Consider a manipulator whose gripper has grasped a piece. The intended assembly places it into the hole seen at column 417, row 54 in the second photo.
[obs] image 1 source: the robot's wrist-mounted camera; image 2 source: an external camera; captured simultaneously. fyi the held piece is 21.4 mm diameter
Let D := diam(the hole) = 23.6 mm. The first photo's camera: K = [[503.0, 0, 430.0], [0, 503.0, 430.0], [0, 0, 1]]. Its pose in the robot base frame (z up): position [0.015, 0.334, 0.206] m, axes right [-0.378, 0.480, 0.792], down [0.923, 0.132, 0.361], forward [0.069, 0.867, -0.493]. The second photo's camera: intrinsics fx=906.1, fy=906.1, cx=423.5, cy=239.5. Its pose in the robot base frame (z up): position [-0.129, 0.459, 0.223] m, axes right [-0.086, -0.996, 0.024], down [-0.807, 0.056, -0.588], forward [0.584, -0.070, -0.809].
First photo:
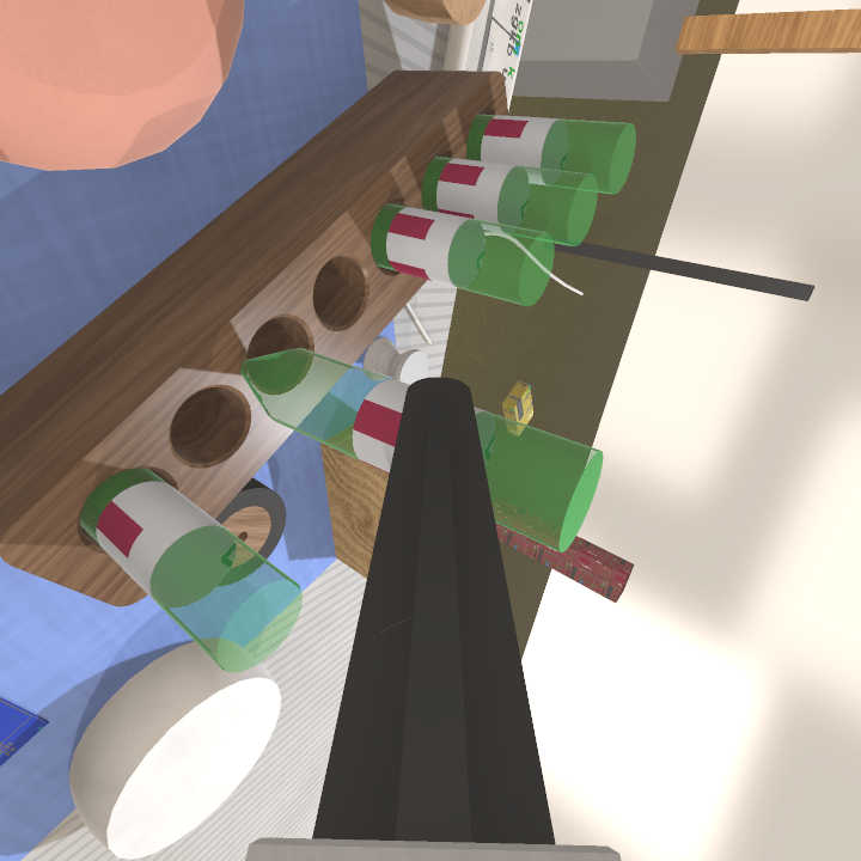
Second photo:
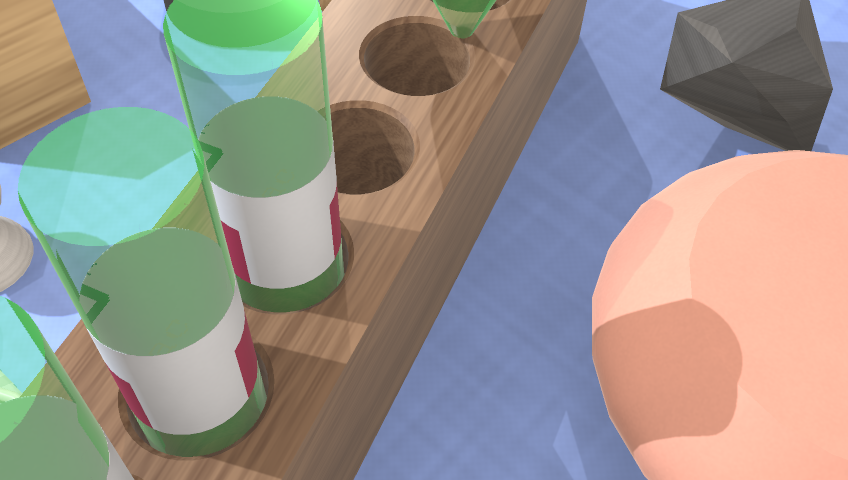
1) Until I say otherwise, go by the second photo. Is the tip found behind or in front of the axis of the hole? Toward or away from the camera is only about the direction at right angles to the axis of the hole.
Behind

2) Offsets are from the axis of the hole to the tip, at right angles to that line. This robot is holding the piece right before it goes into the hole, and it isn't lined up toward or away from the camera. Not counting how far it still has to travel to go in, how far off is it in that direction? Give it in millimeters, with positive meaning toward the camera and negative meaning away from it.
-8.1 mm

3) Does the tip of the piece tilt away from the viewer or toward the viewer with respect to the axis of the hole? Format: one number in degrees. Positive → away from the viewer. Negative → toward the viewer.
3.0

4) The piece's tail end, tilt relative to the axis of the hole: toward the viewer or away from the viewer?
Toward

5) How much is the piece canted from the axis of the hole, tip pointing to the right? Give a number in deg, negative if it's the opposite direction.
1.0

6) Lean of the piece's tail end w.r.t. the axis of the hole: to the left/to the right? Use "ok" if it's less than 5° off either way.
ok
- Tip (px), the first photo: (248, 368)
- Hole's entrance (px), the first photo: (282, 355)
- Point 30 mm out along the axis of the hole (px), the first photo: (351, 386)
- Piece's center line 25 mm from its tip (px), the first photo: (308, 392)
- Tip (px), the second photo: (461, 29)
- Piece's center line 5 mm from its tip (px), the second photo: (462, 13)
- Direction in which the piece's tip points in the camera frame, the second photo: [0.00, 0.55, 0.84]
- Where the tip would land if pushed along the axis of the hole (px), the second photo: (461, 31)
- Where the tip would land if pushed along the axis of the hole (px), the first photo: (246, 367)

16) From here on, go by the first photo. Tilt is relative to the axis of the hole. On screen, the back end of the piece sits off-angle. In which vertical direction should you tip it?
Down

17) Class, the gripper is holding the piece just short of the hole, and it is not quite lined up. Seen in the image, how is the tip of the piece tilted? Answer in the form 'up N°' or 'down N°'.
down 2.9°
